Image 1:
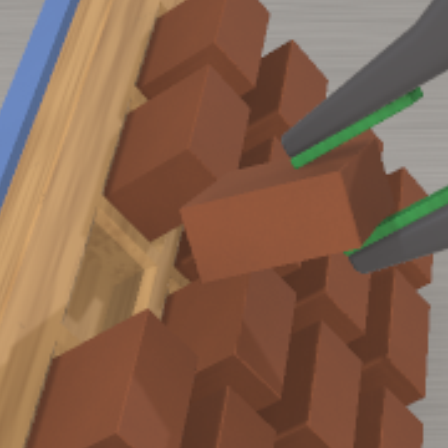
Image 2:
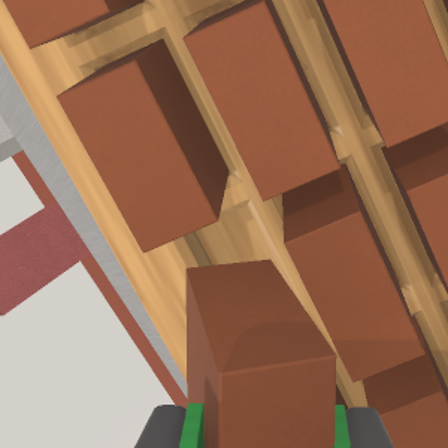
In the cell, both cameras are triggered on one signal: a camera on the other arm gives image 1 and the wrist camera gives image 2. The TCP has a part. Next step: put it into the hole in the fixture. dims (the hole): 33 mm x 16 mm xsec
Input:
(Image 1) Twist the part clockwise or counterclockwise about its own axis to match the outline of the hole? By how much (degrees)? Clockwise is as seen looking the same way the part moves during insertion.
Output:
26° counterclockwise
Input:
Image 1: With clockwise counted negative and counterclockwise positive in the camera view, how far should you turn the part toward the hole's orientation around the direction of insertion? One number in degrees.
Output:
+26°
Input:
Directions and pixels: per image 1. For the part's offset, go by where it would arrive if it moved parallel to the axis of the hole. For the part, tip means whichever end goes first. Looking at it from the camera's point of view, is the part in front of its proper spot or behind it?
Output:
behind
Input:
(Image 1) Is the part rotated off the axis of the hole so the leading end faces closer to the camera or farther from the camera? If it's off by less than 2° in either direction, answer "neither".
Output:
closer
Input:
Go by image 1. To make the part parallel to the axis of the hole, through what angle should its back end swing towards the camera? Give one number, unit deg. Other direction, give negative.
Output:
8
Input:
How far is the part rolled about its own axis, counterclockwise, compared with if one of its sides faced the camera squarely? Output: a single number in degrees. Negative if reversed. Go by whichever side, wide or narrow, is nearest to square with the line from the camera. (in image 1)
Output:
10
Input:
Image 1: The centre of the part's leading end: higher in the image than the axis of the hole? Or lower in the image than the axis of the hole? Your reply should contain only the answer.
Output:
higher
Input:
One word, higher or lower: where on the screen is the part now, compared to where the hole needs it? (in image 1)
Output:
higher
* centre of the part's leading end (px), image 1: (214, 225)
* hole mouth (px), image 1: (112, 292)
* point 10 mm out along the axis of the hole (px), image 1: (148, 272)
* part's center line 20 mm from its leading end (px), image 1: (307, 203)
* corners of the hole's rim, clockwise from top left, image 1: (101, 216), (151, 265), (123, 372), (69, 322)
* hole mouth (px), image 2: (245, 285)
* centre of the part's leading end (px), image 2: (228, 349)
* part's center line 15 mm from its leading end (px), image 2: (247, 400)
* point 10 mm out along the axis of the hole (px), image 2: (243, 311)
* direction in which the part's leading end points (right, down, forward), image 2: [-0.28, -0.10, 0.95]
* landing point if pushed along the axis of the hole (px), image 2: (238, 271)
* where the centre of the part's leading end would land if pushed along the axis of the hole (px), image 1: (115, 280)
